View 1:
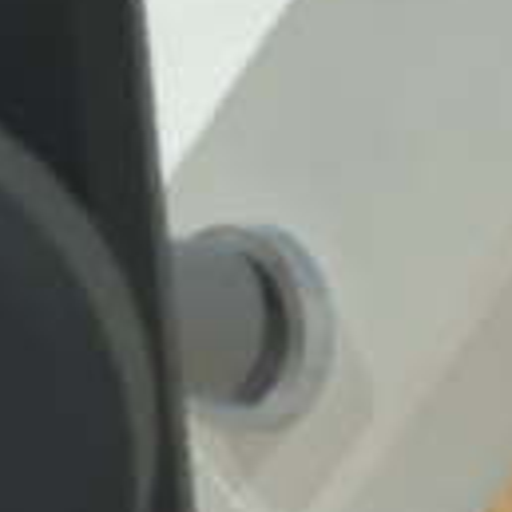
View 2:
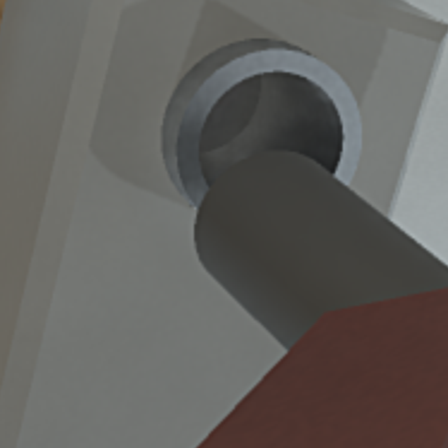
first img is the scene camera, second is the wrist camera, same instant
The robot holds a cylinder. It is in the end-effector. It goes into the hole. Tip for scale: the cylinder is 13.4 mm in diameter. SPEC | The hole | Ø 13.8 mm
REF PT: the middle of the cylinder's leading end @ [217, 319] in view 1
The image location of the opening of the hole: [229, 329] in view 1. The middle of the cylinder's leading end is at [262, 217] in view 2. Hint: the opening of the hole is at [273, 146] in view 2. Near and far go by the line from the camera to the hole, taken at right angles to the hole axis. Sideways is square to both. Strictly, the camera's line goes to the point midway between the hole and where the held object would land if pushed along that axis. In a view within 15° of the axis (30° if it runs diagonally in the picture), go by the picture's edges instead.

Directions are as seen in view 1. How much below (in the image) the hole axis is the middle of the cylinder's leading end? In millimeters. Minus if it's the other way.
-0.9
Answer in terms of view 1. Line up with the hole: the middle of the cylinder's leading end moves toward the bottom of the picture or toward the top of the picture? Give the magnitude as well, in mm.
Down, 0.9 mm
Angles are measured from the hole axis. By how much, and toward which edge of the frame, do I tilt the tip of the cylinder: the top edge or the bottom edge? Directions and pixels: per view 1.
4° toward the top edge
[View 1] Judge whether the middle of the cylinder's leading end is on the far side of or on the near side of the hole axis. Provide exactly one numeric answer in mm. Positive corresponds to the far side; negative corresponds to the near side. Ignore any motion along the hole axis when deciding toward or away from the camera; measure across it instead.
-5.5
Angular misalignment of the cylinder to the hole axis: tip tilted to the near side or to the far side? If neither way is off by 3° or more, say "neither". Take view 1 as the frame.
neither
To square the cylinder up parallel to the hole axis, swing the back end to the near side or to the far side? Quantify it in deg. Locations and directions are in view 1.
0°
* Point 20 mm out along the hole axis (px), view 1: [53, 343]
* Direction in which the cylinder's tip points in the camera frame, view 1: [0.64, -0.01, 0.77]
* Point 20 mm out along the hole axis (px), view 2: [381, 226]
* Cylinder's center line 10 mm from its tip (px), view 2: [319, 266]
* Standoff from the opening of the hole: 6.8 mm
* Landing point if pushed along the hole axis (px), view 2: [229, 190]
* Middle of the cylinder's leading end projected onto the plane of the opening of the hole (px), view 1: [275, 315]
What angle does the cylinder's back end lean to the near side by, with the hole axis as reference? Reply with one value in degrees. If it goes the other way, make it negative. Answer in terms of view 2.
-4
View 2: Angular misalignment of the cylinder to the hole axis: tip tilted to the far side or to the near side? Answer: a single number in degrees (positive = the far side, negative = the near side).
-4
